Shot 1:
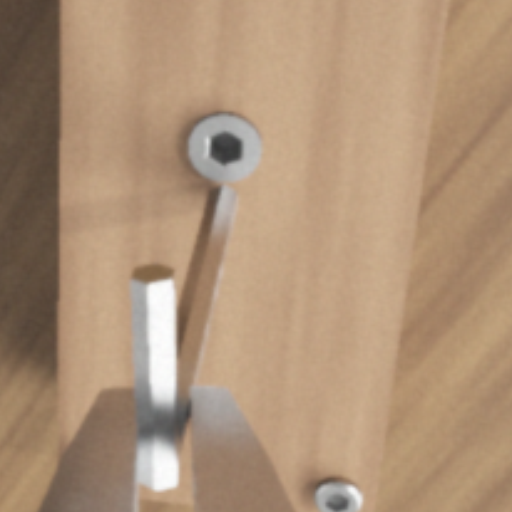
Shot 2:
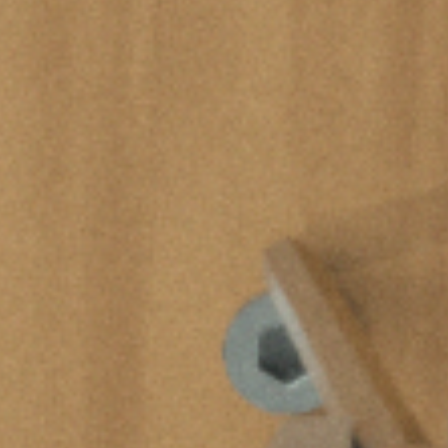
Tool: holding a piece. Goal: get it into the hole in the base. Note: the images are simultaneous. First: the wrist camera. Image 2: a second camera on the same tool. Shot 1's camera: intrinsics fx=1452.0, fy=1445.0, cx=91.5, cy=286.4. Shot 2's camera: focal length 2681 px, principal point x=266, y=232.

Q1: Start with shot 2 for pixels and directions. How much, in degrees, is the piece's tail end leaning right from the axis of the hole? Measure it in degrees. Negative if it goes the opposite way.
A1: 0.0
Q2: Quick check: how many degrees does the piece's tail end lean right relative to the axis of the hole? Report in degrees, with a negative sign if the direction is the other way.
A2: 0.0
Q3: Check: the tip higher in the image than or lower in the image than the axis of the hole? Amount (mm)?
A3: higher, 6.9 mm
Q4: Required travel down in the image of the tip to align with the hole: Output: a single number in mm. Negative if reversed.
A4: +6.9
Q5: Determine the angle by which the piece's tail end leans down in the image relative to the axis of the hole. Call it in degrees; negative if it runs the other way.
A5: 0.0
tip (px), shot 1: x=223, y=197
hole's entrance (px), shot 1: x=224, y=149
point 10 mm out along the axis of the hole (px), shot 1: x=215, y=182
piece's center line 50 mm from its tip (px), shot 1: x=170, y=411
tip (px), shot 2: x=287, y=262
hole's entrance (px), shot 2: x=288, y=353
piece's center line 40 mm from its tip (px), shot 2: x=364, y=404
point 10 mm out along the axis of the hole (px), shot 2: x=304, y=387
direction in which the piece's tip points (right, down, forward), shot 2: [-0.10, -0.20, 0.98]
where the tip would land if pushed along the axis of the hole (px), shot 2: x=287, y=262
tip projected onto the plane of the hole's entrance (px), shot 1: x=223, y=197
